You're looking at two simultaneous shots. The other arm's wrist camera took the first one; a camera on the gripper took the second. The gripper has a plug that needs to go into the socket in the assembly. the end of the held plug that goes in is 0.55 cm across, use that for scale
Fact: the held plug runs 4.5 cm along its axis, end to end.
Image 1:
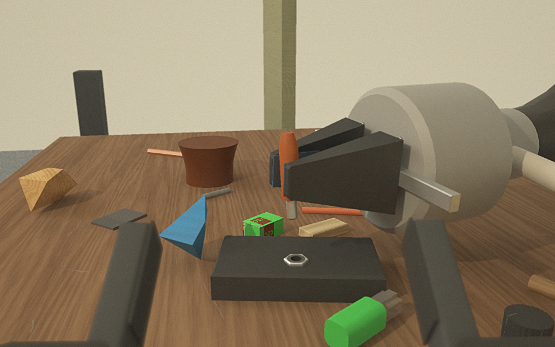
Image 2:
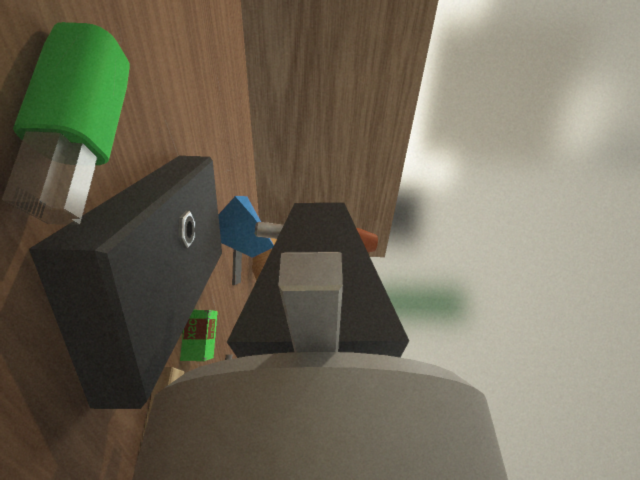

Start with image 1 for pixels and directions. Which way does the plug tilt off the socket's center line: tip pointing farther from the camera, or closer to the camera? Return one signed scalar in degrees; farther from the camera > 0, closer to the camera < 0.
-8
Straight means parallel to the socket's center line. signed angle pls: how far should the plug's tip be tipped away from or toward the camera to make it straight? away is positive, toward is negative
+8°
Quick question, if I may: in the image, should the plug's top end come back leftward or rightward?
It should come back 3° rightward.
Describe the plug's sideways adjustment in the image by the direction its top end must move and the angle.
Right, 3°
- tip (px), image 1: [292, 218]
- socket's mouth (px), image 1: [296, 258]
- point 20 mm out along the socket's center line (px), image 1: [296, 224]
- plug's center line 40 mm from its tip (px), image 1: [288, 143]
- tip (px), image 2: [255, 228]
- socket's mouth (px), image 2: [189, 229]
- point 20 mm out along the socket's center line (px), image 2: [246, 231]
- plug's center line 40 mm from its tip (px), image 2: [361, 241]
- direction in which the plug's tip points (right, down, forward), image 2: [-0.98, -0.12, -0.14]
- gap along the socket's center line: 23 mm
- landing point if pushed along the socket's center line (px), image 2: [191, 227]
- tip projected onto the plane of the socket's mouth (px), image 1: [292, 258]
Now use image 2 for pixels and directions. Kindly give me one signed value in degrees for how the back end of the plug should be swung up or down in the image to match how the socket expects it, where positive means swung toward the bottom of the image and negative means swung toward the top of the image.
-5°
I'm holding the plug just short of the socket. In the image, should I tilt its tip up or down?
Down
